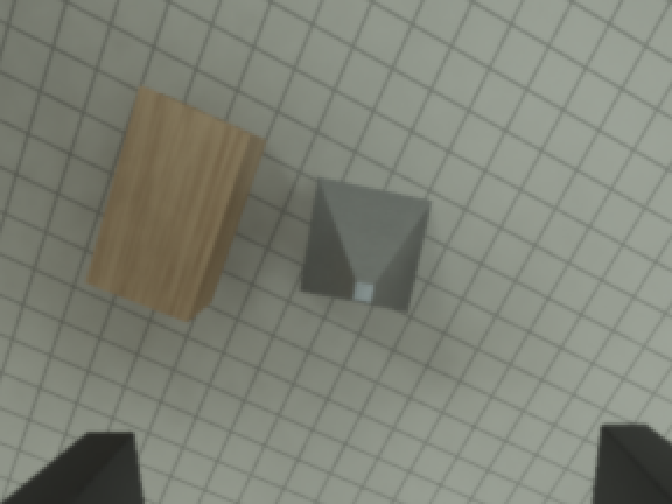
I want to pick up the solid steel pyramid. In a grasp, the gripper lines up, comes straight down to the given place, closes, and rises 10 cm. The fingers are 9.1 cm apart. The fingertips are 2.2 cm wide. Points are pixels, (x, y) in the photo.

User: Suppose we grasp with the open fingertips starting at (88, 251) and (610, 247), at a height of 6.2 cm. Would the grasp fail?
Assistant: No.
